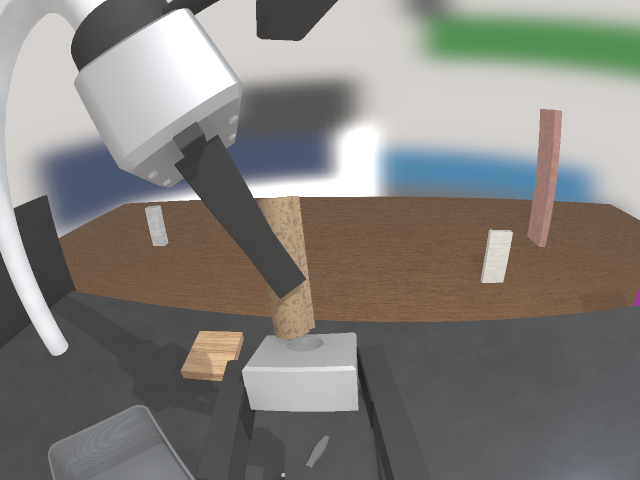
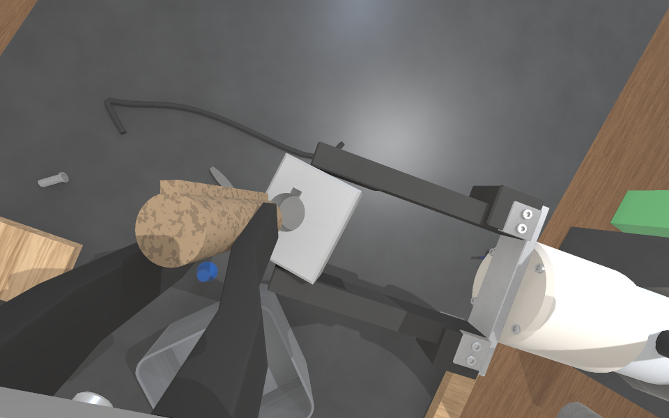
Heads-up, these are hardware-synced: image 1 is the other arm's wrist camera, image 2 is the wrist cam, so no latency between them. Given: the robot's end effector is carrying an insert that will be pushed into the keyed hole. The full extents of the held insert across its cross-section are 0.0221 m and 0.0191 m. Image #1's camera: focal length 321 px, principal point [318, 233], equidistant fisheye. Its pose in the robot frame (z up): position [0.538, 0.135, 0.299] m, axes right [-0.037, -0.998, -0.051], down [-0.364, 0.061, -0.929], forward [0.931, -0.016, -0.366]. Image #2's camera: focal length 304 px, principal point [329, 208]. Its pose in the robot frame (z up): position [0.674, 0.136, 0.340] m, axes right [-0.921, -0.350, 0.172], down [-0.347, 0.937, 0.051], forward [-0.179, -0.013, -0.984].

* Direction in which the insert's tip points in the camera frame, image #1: [0.12, 0.99, 0.09]
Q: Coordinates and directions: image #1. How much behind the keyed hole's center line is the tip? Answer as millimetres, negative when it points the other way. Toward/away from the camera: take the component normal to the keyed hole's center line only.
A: +8.7
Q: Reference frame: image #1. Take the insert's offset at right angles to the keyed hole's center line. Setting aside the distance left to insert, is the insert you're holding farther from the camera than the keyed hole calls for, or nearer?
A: Farther
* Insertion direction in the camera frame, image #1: [0.09, 0.99, 0.06]
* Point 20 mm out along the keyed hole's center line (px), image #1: [301, 307]
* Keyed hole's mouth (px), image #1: [304, 343]
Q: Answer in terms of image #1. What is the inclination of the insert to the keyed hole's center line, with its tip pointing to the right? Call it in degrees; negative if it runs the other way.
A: +1.9
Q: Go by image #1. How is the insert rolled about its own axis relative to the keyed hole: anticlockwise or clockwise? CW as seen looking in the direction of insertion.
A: Anticlockwise
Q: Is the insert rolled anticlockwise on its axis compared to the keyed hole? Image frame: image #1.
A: Yes
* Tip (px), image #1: [292, 331]
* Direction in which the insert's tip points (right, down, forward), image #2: [0.11, 0.00, 0.99]
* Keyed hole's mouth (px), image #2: [285, 212]
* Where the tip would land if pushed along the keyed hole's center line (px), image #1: [292, 338]
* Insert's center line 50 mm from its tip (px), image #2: [212, 225]
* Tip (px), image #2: [263, 219]
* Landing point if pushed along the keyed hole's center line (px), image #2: [266, 219]
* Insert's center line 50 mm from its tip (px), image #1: [279, 240]
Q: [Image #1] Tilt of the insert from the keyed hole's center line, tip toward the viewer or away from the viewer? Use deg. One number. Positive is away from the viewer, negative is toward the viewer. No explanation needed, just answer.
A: +1.5
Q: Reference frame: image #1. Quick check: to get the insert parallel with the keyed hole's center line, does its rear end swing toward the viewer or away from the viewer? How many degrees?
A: Away, 1.5°
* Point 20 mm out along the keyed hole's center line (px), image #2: [273, 211]
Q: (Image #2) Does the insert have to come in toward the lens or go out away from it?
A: in
